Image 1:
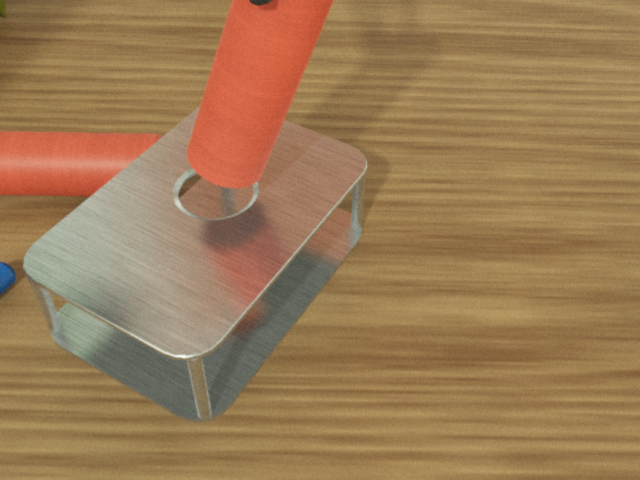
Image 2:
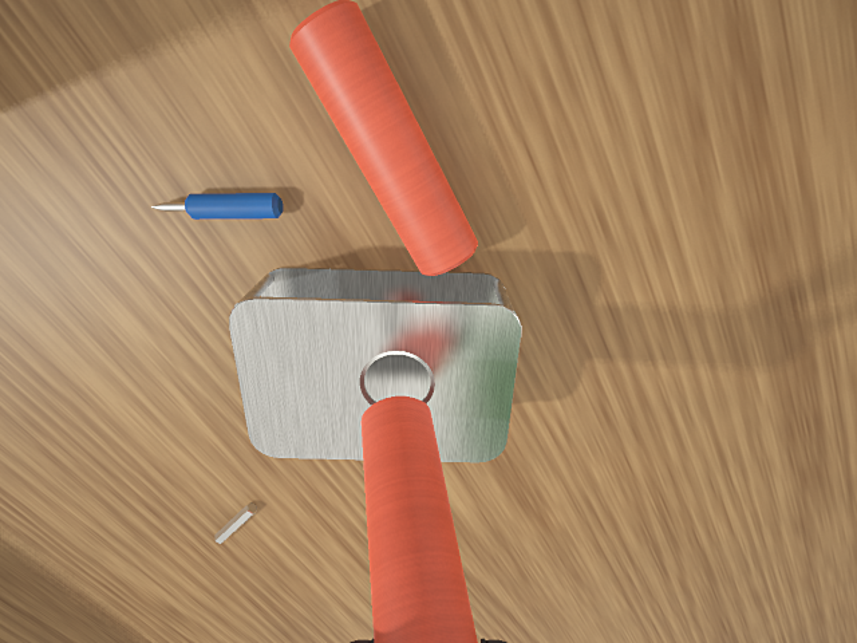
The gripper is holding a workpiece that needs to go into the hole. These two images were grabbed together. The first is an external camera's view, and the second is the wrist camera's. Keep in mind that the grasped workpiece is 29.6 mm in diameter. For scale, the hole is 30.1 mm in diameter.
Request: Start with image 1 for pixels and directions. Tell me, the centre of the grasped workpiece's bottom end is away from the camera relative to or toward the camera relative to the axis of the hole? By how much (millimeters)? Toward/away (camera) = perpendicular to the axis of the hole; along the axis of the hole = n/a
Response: 3 mm toward
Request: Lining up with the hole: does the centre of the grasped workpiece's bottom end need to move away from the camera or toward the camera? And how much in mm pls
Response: 3 mm away
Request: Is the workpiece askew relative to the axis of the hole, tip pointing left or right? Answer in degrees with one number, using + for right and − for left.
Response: -19
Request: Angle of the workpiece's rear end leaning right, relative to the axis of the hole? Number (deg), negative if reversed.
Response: 19
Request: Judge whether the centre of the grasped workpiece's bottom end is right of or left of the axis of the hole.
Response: right
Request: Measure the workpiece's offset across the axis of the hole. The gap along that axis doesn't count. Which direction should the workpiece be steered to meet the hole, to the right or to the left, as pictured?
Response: It should be steered to the left.
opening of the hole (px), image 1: (215, 190)
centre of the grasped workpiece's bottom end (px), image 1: (224, 163)
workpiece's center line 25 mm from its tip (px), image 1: (242, 113)
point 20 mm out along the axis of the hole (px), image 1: (211, 150)
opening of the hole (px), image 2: (397, 384)
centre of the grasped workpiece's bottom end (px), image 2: (396, 415)
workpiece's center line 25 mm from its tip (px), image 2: (403, 468)
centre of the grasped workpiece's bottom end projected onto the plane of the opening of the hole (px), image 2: (398, 394)
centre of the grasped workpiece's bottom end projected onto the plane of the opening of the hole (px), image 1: (227, 194)
